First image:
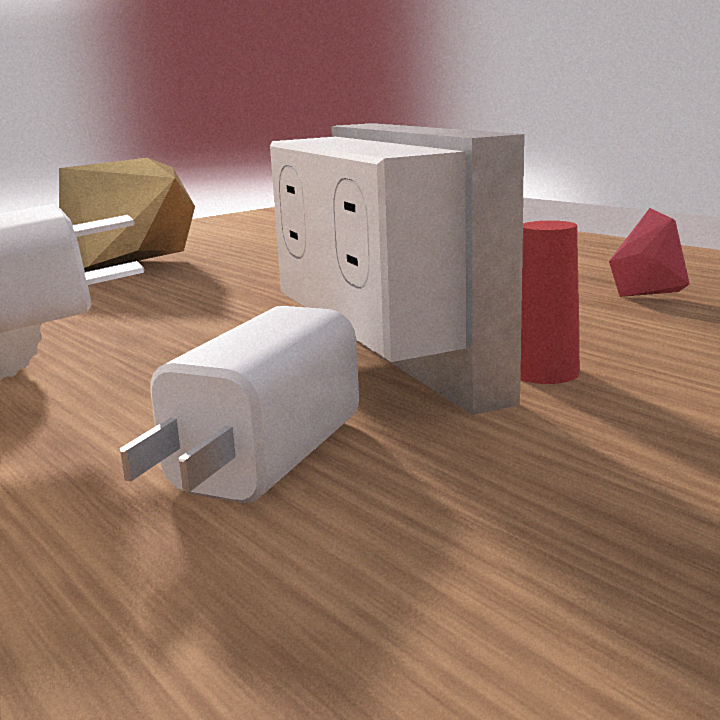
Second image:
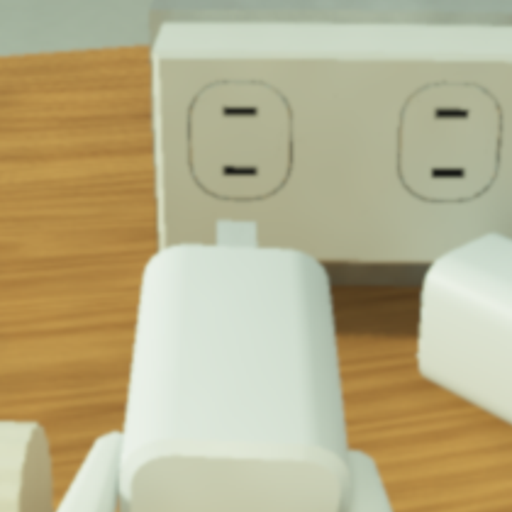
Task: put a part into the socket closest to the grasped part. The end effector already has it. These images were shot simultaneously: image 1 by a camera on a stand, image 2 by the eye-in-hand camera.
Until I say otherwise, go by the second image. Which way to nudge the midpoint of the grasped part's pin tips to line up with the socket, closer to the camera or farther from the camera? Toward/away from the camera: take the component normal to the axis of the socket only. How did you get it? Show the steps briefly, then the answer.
The second image: tip at [234, 257], socket at [240, 141]
The first image: tip at [136, 243], socket at [292, 212]
Let g be the gap along the axis, d the offset away from the second image's camera, and s the offset to the right in the second image
s ≈ 1.2 mm
In the second image it looks 19.2 mm out along the axis: 0.37 g + 0.93 d - 0.01 s = 19.2
In the first image it looks 41.2 mm out along the axis: 0.95 g + 0.08 d - 0.31 s = 41.2
Solving: g = 43.5 mm, d = 3.4 mm
So: closer
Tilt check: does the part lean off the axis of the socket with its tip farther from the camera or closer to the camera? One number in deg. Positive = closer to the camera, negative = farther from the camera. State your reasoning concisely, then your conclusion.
If it were straight, the part would be seen about 27° from end-on
It's seen about 32° from end-on
Its tail end leans 32 - 27 = 5° farther from the camera, so its tip points closer to the camera
So: +5
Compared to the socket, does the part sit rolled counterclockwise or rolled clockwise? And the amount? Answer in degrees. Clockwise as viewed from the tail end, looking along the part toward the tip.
4° clockwise
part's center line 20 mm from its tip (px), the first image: [58, 259]
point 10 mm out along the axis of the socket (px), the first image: [258, 216]
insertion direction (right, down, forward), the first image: [0.91, -0.16, 0.37]
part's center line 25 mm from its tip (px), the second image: [233, 345]
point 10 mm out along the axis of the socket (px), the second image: [238, 160]
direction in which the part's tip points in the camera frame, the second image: [0.04, -0.46, 0.89]
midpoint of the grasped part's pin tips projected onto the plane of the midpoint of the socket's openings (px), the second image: [244, 158]
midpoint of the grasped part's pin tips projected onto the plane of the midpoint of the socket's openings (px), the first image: [294, 225]
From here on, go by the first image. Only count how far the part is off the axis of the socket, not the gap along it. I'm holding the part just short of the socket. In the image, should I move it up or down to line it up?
up
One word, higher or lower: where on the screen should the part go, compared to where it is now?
higher
